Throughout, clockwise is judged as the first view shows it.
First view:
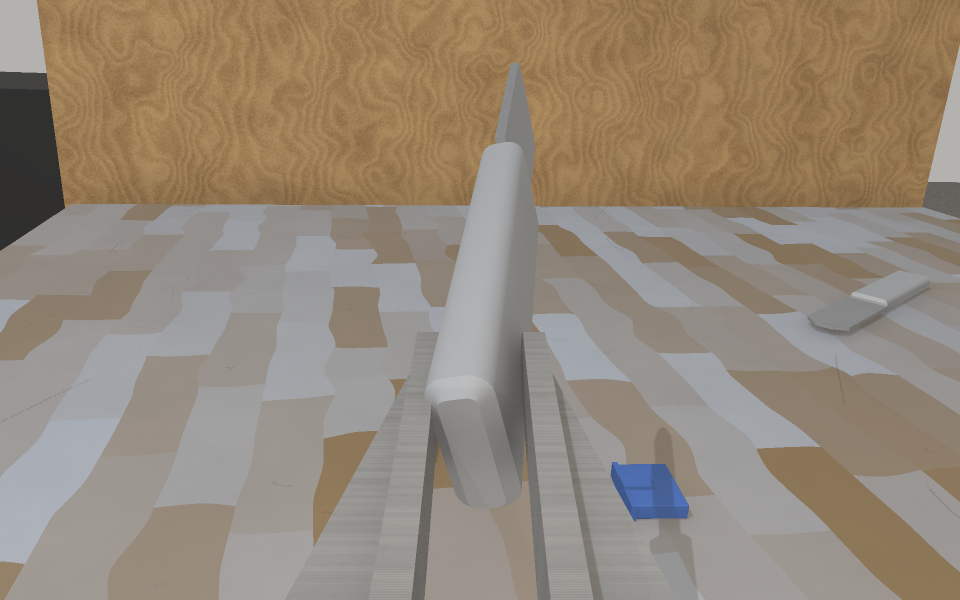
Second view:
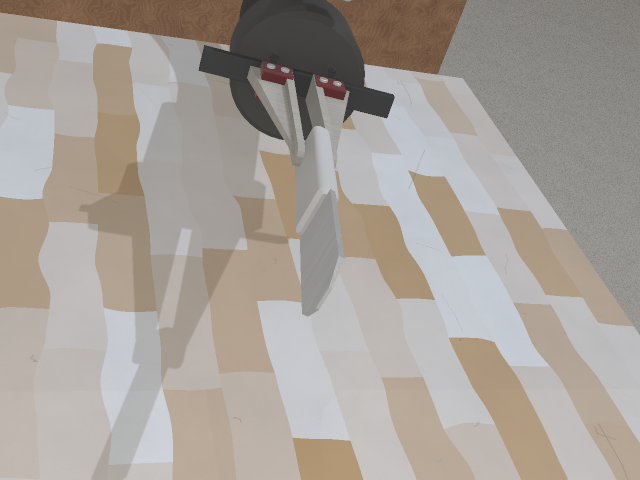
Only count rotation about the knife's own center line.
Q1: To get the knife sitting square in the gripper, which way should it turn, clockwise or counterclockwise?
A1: clockwise
